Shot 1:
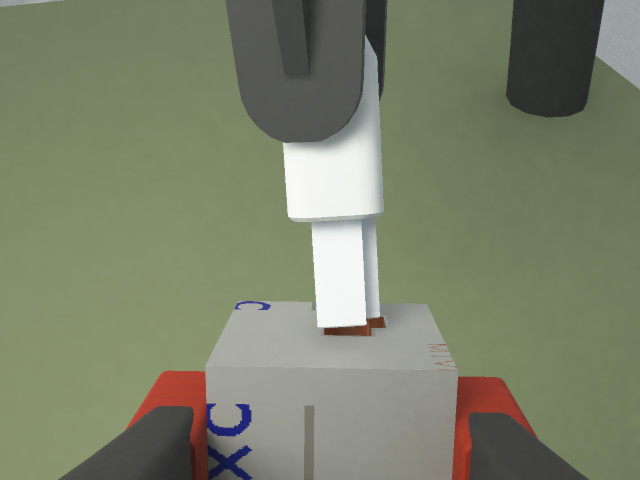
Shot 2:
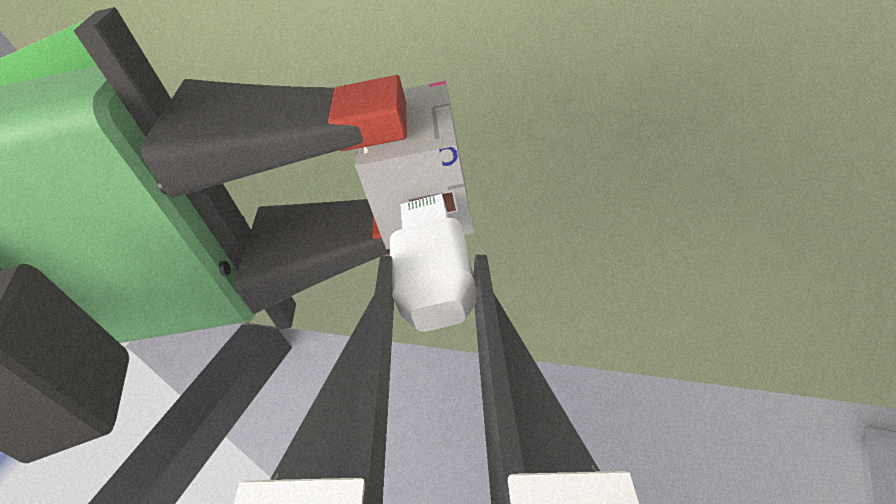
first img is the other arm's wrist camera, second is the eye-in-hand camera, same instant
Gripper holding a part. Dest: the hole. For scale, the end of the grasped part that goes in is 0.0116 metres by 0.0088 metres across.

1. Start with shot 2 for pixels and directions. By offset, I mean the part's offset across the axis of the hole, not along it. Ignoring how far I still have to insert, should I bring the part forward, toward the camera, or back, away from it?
I should bring it back.

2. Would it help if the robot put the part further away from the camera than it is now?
Yes

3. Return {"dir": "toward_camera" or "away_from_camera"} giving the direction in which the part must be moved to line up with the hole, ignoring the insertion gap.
{"dir": "away_from_camera"}

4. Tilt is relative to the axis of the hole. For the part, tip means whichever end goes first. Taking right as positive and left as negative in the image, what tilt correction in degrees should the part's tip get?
2°

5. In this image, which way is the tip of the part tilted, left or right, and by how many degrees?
Left, 2 degrees

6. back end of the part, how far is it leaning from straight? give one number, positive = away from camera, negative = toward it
-4°

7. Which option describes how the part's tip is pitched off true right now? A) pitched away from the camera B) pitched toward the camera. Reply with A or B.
A

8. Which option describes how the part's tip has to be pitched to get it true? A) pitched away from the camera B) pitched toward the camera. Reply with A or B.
B

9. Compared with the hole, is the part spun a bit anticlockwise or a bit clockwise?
anticlockwise

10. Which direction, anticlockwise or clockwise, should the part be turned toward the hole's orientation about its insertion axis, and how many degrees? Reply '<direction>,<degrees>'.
clockwise,2

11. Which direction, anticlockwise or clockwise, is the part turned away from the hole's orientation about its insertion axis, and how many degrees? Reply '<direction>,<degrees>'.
anticlockwise,2

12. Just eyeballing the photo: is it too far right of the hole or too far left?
It's too far left.

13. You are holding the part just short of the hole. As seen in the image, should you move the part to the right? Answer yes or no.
Yes

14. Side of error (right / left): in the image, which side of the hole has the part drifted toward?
Left
